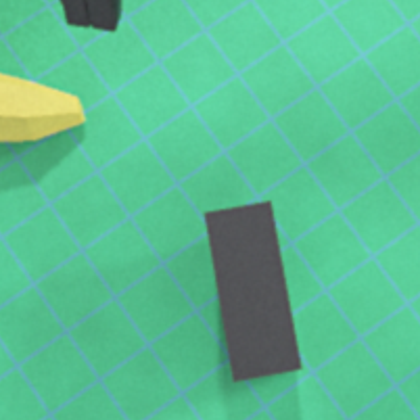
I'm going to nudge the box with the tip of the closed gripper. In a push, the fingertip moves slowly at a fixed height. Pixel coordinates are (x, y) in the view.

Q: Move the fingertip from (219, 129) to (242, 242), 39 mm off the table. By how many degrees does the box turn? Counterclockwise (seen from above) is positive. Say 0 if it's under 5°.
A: 0
